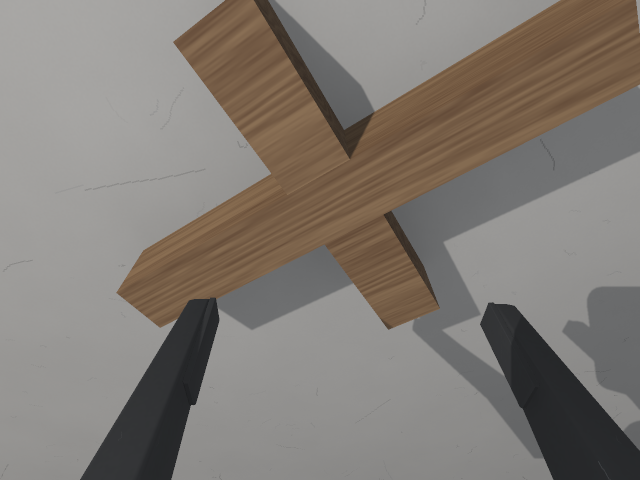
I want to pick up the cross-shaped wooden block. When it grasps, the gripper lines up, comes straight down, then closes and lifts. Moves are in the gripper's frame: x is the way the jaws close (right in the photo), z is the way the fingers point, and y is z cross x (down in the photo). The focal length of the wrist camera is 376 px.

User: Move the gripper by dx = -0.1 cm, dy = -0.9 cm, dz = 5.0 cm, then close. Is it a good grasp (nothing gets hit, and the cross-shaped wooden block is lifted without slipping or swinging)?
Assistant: Yes

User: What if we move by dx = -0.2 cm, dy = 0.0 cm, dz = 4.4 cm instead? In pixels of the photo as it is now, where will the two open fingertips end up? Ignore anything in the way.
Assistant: [240, 208] and [426, 213]

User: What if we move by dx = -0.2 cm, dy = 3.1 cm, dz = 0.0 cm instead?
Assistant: [223, 391] and [444, 393]
